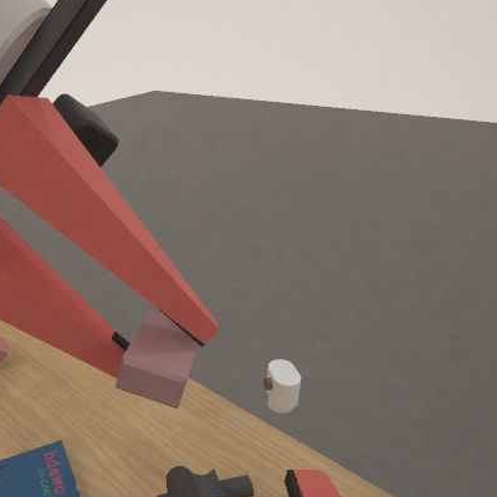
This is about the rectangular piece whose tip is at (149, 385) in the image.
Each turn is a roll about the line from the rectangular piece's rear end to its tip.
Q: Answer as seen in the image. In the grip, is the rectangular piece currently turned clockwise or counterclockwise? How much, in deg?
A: 28 deg counterclockwise

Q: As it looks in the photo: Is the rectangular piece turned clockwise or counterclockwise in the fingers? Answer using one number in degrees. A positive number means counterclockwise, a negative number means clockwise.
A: 28

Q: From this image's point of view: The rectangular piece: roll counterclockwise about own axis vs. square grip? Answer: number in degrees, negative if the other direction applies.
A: 28

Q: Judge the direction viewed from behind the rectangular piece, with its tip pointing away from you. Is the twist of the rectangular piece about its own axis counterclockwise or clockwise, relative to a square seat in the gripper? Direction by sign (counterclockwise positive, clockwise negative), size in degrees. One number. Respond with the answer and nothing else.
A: -28
